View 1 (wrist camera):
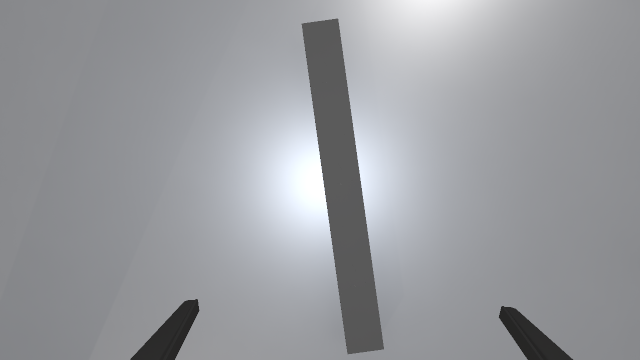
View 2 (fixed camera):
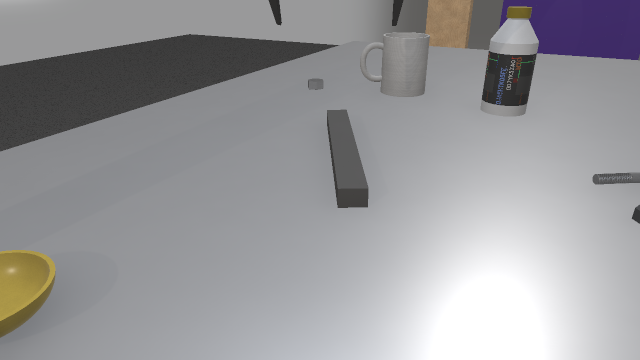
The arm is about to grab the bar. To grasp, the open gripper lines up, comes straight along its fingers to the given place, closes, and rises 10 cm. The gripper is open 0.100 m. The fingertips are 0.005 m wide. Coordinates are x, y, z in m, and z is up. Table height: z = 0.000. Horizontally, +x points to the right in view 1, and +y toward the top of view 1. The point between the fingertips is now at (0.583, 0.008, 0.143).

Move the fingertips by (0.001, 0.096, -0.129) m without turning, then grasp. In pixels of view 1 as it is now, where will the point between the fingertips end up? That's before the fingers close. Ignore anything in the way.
(335, 106)

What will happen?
It's held firmly, and lifts cleanly.

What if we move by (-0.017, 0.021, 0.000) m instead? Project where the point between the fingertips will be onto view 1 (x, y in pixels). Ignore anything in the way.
(299, 244)

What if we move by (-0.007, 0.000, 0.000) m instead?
(327, 308)
